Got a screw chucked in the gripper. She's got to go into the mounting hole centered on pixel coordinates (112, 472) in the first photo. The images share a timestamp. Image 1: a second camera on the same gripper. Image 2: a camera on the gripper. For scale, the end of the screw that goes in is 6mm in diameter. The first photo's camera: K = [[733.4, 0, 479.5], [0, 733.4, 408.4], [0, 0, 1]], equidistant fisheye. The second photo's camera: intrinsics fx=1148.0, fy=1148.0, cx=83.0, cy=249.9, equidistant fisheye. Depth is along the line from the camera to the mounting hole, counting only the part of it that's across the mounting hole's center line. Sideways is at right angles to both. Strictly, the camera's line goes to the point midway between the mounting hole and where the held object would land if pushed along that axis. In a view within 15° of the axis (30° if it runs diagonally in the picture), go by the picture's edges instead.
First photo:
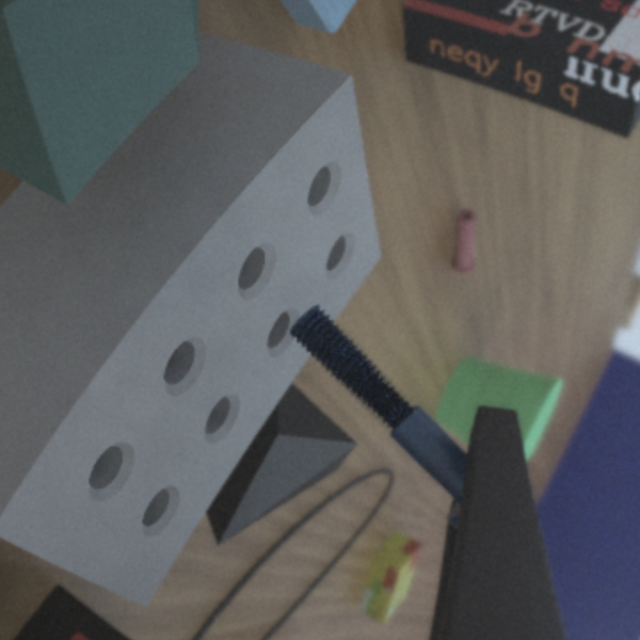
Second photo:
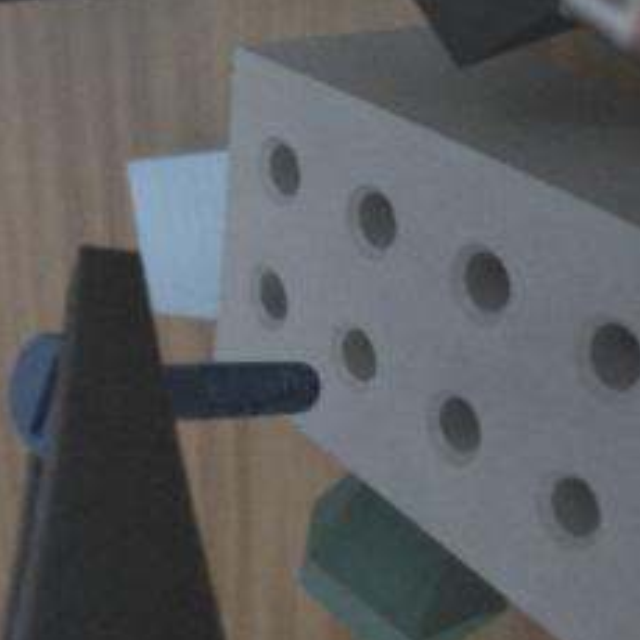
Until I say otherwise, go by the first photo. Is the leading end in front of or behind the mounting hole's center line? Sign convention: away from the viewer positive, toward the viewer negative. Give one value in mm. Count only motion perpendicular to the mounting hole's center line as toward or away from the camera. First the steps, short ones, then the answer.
The first photo: leading end at (303, 319), mounting hole at (112, 472)
The second photo: leading end at (300, 387), mounting hole at (567, 510)
Let g be the gap along the axis, d the offset away from the first photo's camera, and s the offset downward in the first photo
s ≈ -31.0 mm
In the first photo it looks 10.0 mm out along the axis: 0.83 g + 0.54 d + 0.1 s = 10.0
In the second photo it looks 20.8 mm out along the axis: 0.72 g - 0.44 d - 0.54 s = 20.8
Solving: g = 10.6 mm, d = 8.0 mm
Final answer: +8.0
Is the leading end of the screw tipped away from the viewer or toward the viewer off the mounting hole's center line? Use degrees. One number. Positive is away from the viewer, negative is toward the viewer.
-18
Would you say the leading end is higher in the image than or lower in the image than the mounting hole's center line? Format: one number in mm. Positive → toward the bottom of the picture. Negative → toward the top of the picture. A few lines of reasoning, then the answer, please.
Leading end at (303, 319), mounting hole at (112, 472)
Gap along the axis ≈ 10.6 mm
Pushed straight in, it lands at (245, 291)
Its miss has a component of 225.0 px toward the top of the picture
Scale that way ≈ 7.26 px/mm
Offset = 225.0 / 7.26 = 31.0 mm
Final answer: -31.0
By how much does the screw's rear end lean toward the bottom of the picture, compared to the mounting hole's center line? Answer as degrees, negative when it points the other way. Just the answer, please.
+16
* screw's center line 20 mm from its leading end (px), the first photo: (404, 420)
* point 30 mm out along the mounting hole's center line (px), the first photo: (292, 588)
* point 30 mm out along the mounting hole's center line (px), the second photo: (341, 620)
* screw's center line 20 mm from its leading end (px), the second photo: (187, 392)
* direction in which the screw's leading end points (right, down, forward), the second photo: [0.70, 0.07, 0.71]
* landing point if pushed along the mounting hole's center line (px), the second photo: (370, 364)
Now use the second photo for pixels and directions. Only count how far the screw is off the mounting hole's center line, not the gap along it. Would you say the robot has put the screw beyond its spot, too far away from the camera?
Yes
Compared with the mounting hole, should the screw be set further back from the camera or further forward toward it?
Further forward
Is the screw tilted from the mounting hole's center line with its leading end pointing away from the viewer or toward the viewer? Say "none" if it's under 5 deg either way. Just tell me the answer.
away
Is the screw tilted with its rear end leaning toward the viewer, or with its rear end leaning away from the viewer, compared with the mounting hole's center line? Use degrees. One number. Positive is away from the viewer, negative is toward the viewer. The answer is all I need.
-23
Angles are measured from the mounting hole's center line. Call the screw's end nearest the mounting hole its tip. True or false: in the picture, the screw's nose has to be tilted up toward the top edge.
True
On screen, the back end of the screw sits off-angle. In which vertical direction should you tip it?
Down
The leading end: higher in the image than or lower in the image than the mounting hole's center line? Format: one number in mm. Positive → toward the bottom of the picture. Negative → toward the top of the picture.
-23.0
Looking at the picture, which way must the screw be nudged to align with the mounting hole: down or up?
Down
